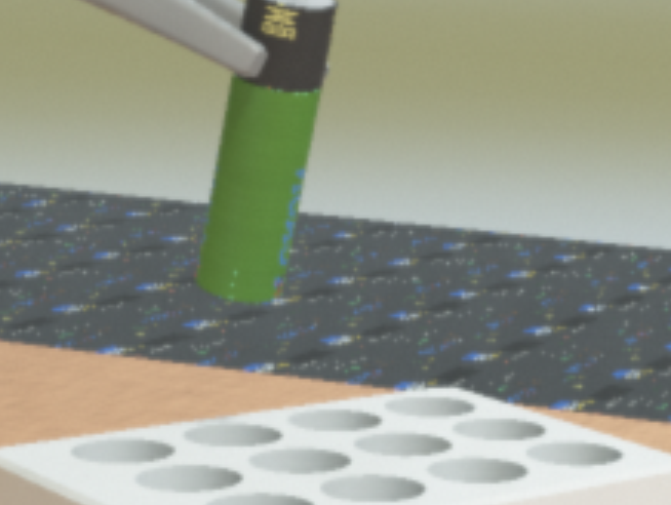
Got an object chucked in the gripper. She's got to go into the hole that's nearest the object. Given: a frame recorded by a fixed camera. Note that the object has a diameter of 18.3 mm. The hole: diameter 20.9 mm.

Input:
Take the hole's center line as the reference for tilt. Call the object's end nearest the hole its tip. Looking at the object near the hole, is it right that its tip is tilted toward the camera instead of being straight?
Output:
No
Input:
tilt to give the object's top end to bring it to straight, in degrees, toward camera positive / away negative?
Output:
-13°
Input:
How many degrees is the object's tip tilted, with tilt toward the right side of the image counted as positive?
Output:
-9°
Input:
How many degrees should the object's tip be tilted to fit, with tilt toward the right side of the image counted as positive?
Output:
9°
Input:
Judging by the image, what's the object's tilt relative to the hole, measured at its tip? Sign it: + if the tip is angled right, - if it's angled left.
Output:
-9°
